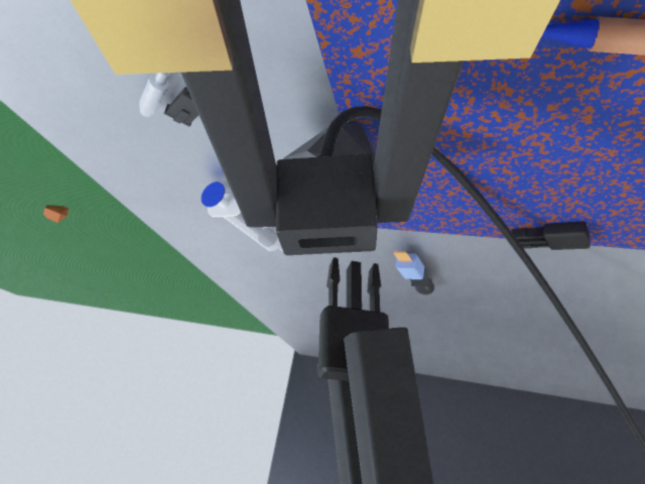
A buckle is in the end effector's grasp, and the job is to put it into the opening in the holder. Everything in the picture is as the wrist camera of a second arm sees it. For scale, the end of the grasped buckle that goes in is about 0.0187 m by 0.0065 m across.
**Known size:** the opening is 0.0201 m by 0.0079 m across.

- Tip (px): (353, 264)
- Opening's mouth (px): (328, 242)
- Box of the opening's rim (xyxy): [297, 236, 357, 248]
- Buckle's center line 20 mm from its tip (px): (354, 315)
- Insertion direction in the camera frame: [-0.03, -0.92, 0.40]
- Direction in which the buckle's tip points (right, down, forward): [0.03, -0.83, 0.55]
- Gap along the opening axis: 3.5 mm
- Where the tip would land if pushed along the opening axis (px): (353, 255)

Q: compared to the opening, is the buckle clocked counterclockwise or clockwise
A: clockwise

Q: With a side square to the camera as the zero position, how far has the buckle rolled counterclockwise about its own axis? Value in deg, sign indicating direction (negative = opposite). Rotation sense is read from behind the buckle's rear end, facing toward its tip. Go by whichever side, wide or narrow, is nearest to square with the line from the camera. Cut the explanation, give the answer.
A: -16

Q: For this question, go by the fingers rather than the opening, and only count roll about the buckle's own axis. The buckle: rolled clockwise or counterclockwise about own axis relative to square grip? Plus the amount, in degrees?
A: Counterclockwise, 1°

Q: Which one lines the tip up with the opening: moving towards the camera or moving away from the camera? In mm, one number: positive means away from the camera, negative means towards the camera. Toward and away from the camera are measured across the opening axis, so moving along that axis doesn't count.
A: -13.5

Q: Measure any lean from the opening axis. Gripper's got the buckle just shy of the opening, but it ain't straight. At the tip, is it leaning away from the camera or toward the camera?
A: Away

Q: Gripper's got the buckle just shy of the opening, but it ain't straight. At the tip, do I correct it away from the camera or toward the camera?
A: Toward

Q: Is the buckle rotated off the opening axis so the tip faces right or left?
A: Right
